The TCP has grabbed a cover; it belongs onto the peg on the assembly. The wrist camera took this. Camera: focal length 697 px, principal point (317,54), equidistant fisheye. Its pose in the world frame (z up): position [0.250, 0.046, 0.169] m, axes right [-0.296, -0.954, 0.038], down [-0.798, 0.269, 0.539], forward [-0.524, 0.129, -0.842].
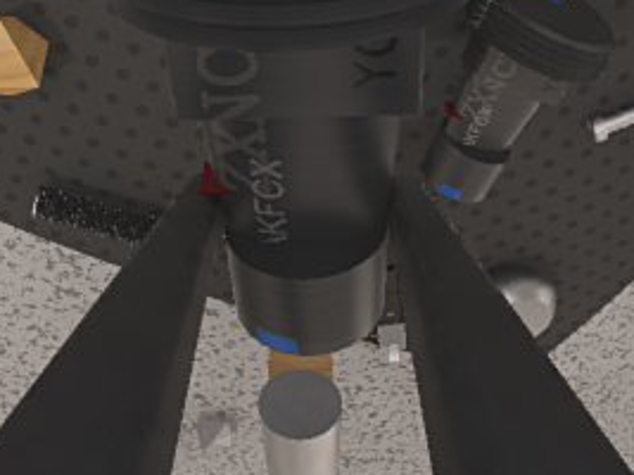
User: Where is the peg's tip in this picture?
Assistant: (300,403)
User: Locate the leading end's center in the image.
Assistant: (309,299)
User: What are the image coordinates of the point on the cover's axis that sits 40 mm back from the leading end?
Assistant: (297,57)
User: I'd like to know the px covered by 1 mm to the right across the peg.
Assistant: 5.7
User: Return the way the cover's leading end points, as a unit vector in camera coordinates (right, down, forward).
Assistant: [0.03, 0.89, 0.46]
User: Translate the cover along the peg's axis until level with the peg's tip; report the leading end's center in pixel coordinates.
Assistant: (311,396)
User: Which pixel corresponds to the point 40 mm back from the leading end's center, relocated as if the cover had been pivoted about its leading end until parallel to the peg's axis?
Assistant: (307,74)
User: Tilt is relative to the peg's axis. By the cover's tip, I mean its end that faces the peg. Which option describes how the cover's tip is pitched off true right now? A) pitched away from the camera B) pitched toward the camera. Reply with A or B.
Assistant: B
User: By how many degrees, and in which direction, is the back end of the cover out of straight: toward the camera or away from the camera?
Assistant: 5°, away from the camera
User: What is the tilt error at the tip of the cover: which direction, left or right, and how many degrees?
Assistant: Right, 2°
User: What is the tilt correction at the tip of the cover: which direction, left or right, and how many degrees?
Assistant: Left, 2°
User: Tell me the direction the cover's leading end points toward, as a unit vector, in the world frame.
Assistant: [-0.96, 0.27, 0.09]
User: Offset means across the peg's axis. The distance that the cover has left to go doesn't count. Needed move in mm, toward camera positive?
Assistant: 1.5 mm
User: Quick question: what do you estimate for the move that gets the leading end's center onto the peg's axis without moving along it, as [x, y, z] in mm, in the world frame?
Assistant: [0.6, 1.9, 1.4]
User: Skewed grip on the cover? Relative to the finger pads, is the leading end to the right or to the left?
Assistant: Right
